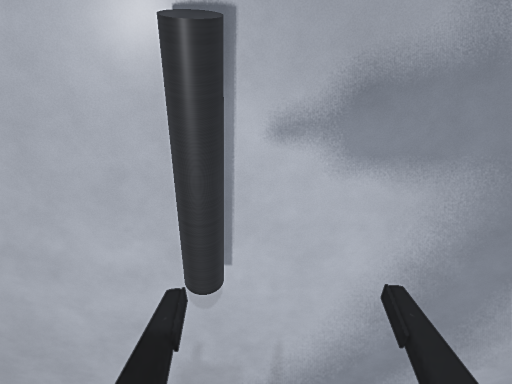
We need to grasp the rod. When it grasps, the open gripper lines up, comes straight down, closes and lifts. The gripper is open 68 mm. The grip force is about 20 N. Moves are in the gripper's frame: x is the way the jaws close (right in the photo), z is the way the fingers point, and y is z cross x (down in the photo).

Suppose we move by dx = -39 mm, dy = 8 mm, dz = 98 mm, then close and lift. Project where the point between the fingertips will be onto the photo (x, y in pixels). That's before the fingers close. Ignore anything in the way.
(205, 169)

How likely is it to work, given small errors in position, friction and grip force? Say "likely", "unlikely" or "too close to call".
too close to call
